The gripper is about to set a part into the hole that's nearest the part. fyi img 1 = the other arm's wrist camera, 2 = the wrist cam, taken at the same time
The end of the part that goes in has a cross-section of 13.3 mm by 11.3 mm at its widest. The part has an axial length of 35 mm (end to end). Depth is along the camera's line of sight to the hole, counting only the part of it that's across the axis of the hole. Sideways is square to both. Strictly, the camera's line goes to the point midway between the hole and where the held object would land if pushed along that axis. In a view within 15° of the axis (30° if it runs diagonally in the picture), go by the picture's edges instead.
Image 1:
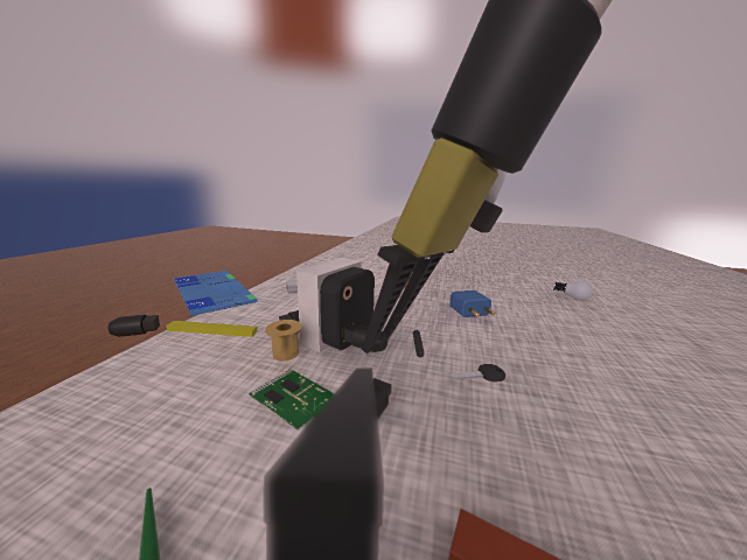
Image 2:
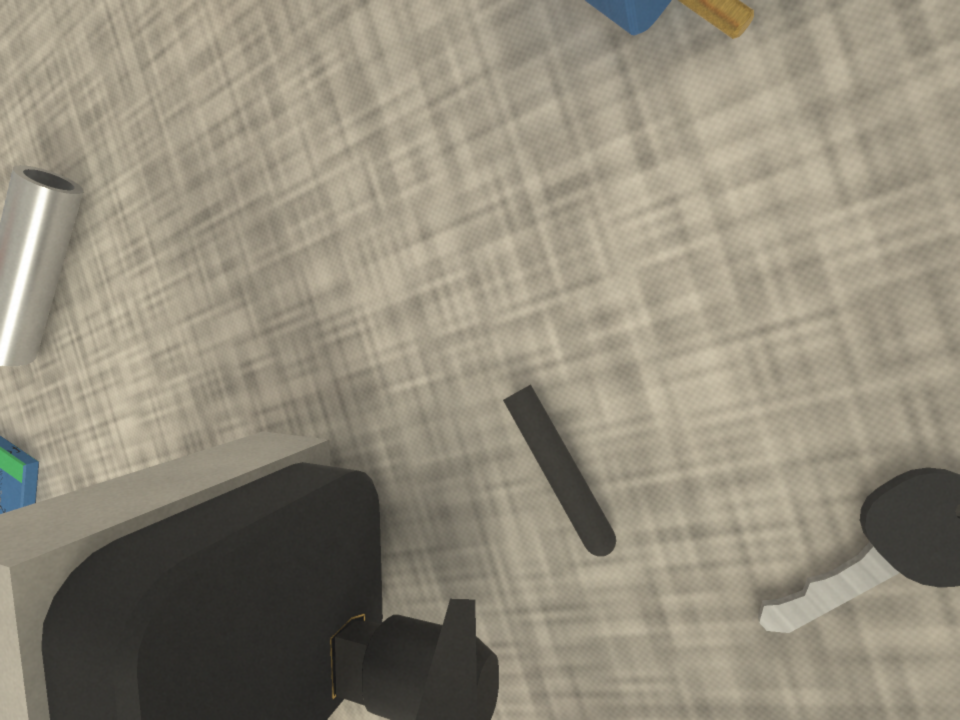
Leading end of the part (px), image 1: [348, 332]
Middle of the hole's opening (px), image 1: [347, 332]
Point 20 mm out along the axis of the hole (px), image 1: [366, 339]
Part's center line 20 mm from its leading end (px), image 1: [368, 338]
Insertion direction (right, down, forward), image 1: [-0.83, -0.20, 0.52]
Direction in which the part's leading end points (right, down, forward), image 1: [-0.86, -0.15, 0.48]
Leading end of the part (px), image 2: [351, 652]
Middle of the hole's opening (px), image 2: [349, 650]
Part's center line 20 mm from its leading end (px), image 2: [425, 673]
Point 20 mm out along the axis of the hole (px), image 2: [425, 674]
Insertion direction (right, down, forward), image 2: [-0.93, -0.04, 0.37]
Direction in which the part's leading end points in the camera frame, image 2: [-0.91, 0.01, 0.41]
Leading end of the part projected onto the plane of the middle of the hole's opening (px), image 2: [348, 651]
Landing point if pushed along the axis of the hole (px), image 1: [347, 332]

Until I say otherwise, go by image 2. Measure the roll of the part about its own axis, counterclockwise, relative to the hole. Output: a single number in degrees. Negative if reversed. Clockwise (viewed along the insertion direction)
-6

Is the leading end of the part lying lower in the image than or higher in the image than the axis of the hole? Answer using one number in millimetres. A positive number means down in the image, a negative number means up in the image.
0.2

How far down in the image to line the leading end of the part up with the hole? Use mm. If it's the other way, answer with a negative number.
-0.2

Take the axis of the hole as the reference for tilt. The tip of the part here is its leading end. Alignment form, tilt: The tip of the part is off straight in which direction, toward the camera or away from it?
The tip is off straight by 4° away from the camera.

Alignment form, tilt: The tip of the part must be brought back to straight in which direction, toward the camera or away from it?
The tip must be brought back 4° toward the camera.

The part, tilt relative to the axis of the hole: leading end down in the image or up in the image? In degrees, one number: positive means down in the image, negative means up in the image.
1

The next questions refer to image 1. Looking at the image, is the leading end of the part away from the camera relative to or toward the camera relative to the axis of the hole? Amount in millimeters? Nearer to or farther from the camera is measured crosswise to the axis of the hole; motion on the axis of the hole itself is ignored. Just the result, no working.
0.2 mm toward

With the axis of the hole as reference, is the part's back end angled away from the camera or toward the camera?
Away

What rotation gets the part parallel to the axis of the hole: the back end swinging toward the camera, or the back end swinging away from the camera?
Toward
